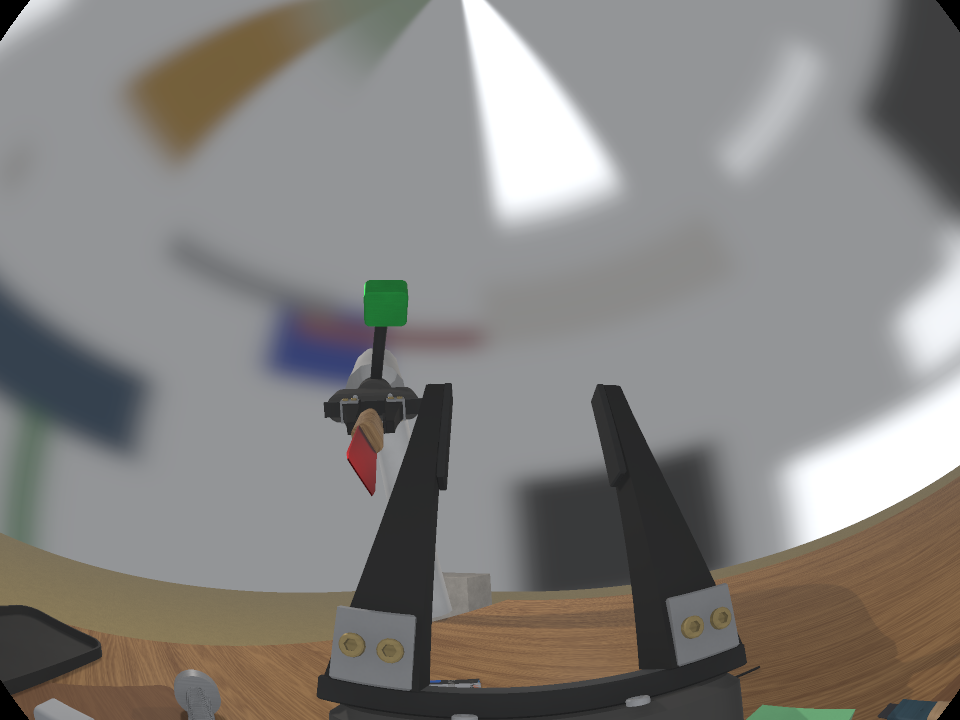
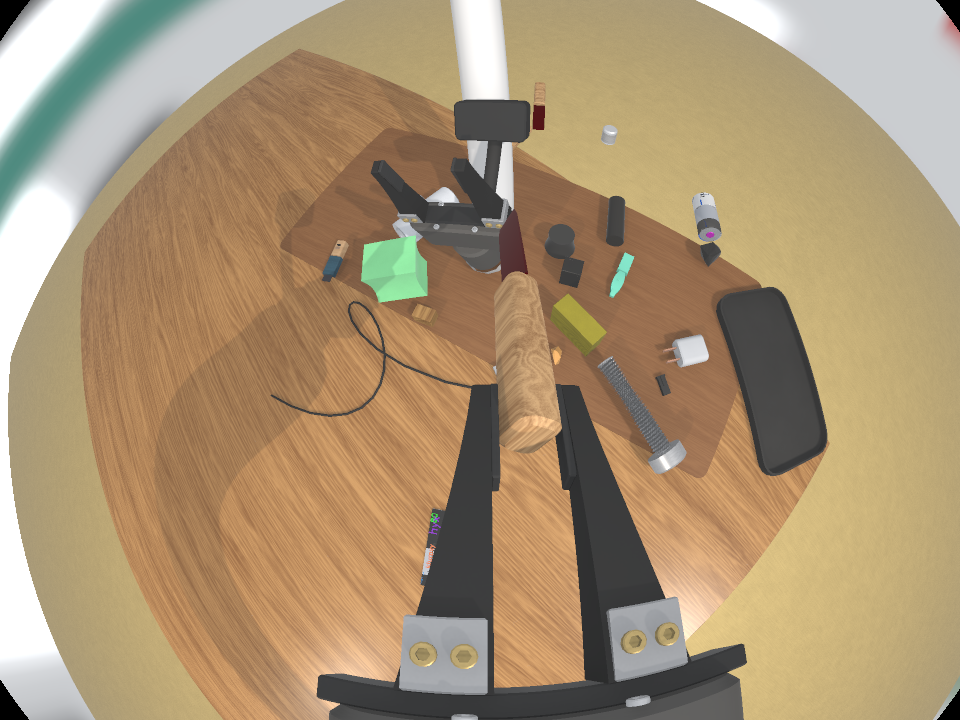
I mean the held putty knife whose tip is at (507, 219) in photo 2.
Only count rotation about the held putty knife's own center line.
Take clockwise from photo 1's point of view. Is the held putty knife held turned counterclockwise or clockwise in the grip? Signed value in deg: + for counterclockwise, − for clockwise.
+27
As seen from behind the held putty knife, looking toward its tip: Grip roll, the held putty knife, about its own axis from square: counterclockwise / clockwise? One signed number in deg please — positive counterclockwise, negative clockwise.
-27
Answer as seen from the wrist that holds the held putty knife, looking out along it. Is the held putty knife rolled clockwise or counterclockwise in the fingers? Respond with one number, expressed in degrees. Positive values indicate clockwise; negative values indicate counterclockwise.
+27
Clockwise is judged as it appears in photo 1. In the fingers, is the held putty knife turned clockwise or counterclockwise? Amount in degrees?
27 degrees counterclockwise
